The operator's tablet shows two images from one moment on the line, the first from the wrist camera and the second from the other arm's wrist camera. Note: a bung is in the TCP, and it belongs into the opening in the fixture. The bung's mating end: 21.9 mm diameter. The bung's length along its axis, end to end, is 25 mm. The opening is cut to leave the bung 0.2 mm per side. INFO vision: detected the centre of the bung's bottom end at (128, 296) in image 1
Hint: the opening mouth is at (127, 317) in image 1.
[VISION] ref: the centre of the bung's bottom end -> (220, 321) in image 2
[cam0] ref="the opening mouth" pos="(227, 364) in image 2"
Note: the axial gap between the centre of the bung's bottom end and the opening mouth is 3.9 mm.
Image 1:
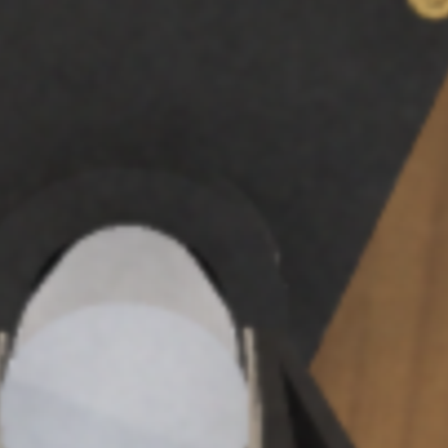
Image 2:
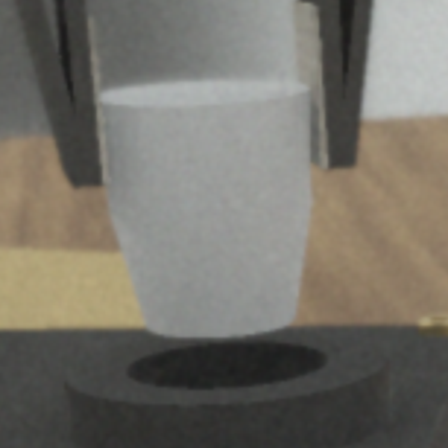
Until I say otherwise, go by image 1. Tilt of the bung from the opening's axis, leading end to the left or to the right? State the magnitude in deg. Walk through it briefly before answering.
Leading end at (128, 296)
20 mm back along its center line: (125, 388)
If it were straight, that would be at (125, 388)
The difference has a component of 0.0 px to the right
At about 10.55 px/mm, that's 0.0 / 10.55 = 0.0 mm
Its tail end leans asin(0.0 / 20) = 0° that way
=> 0°

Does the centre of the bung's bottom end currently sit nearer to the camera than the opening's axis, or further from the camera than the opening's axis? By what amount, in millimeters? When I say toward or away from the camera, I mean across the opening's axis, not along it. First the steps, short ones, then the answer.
Image 1: leading end at (128, 296), opening at (127, 317)
Image 2: leading end at (220, 321), opening at (227, 364)
Let g be the gap along the axis, d the offset away from image 1's camera, and s the offset to the right in image 1
s ≈ 0.1 mm
In image 1 it looks -2.3 mm out along the axis: 0.45 g + 0.89 d = -2.3
In image 2 it looks 4.8 mm out along the axis: 0.97 g - 0.23 d + 0.02 s = 4.8
Solving: g = 3.9 mm, d = -4.5 mm
=> 4.5 mm nearer

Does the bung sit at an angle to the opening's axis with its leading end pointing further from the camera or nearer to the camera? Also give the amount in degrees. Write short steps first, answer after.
Leading end at (128, 296)
20 mm back along its center line: (125, 388)
If it were straight, that would be at (125, 388)
The difference has a component of 0.0 px further from the camera
At about 9.29 px/mm, that's 0.0 / 9.29 = 0.0 mm
Its tail end leans asin(0.0 / 20) = 0° that way
=> 0°
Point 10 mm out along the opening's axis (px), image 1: (125, 360)
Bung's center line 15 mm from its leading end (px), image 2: (209, 187)
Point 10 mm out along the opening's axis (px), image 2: (220, 275)
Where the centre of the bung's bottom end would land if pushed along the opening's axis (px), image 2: (223, 355)
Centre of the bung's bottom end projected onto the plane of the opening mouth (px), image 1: (128, 281)
